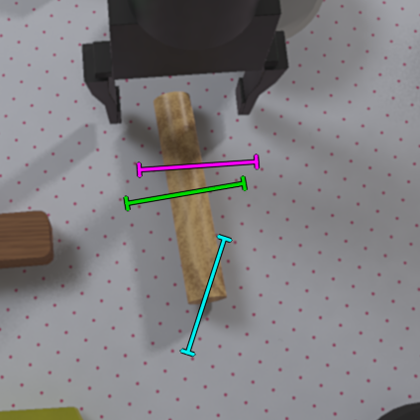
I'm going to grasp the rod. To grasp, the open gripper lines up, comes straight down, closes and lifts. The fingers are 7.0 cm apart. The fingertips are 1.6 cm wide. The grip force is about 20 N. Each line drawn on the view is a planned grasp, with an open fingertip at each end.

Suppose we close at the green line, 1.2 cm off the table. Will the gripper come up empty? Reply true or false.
false
